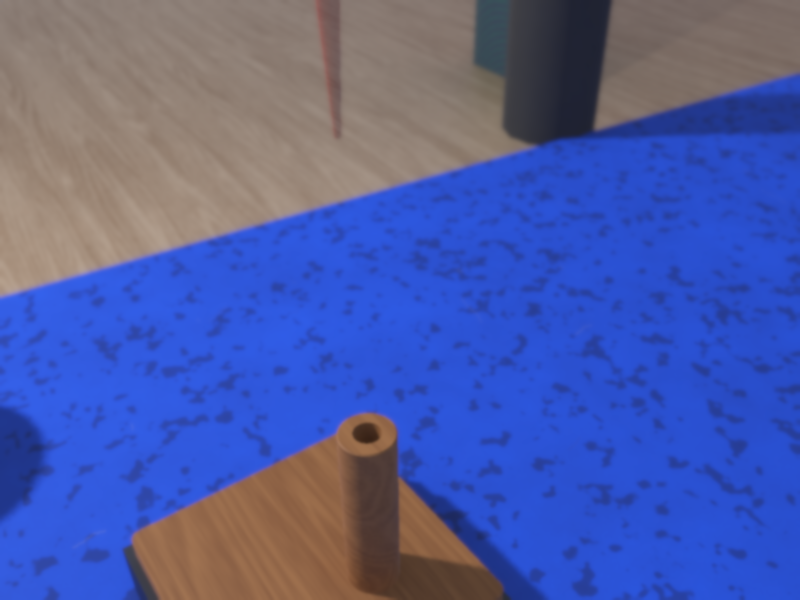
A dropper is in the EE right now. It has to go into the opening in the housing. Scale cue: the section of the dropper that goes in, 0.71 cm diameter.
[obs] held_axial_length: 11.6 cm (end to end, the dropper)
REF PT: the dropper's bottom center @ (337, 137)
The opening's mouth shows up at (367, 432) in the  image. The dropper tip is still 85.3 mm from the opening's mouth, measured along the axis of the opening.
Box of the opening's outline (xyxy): [352, 422, 382, 443]
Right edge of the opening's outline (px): (382, 432)
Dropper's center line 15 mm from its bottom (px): (332, 59)
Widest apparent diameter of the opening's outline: 30 px
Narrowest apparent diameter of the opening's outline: 21 px
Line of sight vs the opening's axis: 46 deg
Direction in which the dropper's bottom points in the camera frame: [0.02, 0.82, 0.58]
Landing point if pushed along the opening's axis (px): (356, 453)
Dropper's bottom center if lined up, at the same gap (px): (353, 122)
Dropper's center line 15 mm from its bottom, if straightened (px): (333, 59)
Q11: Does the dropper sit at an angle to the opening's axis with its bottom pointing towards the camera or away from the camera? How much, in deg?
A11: 1 deg away
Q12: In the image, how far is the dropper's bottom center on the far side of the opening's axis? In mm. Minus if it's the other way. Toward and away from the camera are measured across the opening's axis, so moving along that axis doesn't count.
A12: -7.2
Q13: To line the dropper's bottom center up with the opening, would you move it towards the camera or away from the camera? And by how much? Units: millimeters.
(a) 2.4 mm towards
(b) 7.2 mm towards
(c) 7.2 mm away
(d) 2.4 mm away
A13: c
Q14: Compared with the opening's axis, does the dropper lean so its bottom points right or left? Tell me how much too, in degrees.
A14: 1 deg right
